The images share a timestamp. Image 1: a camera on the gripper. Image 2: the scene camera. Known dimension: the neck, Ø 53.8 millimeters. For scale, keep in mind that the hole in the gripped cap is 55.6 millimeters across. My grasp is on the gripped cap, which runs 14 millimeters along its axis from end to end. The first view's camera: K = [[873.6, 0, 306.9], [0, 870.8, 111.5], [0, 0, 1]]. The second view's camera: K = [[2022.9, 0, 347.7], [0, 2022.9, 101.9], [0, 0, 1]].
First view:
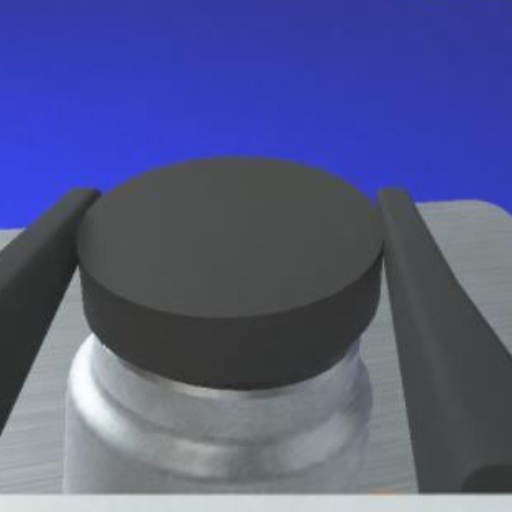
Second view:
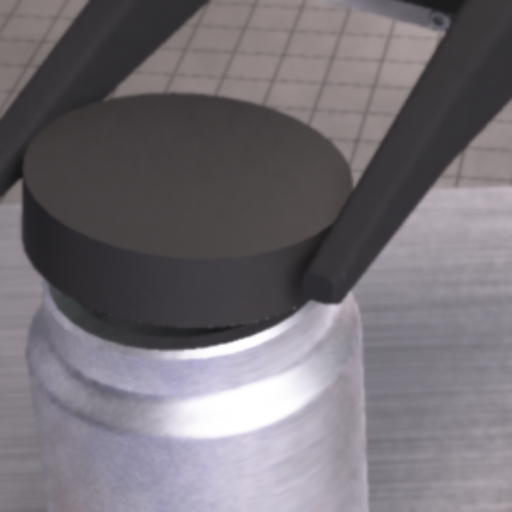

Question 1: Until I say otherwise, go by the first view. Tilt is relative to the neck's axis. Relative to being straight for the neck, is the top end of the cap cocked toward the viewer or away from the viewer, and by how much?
Toward the viewer, 5°
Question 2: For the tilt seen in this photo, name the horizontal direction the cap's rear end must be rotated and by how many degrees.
Right, 6°
